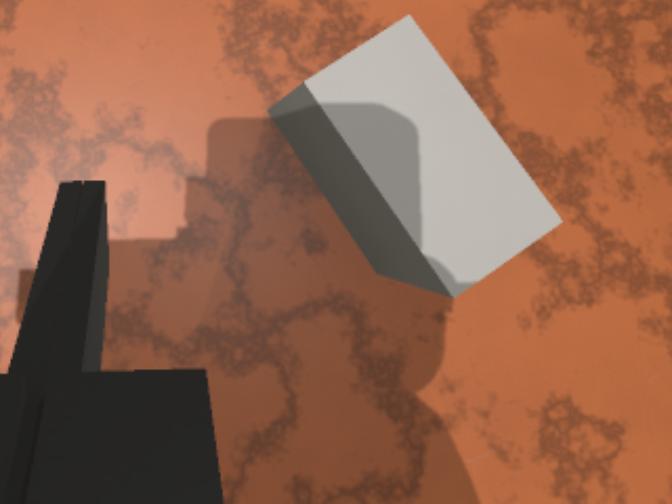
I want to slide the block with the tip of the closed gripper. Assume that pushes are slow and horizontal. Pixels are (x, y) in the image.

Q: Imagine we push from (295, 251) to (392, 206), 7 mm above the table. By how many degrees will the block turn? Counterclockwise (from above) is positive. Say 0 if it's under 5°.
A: 30
